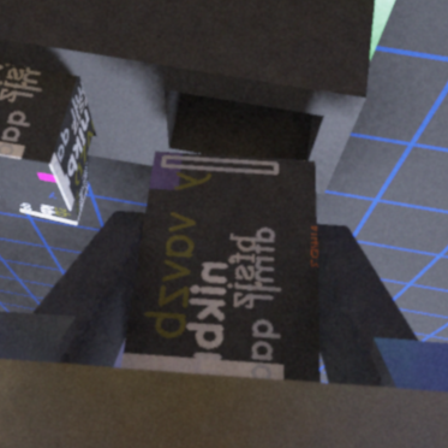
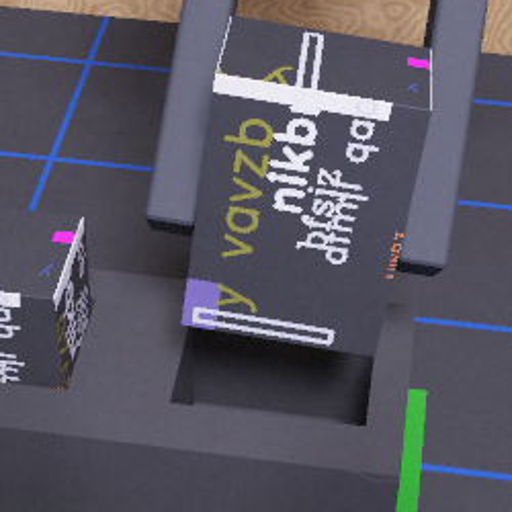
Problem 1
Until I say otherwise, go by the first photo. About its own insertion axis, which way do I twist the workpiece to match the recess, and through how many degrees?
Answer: Clockwise, through 2.1 degrees.
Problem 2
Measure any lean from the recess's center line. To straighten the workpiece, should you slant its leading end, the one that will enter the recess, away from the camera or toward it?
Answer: toward
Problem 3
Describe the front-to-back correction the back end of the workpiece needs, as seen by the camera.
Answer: Leaning away from the camera
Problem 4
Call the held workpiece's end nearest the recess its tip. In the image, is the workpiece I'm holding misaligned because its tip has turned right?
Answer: No
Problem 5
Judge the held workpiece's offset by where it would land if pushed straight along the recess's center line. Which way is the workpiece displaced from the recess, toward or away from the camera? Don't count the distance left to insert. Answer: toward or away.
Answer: toward
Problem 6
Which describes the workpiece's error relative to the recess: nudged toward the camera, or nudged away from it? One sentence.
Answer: It's nudged toward the camera.
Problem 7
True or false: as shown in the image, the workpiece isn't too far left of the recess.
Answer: True
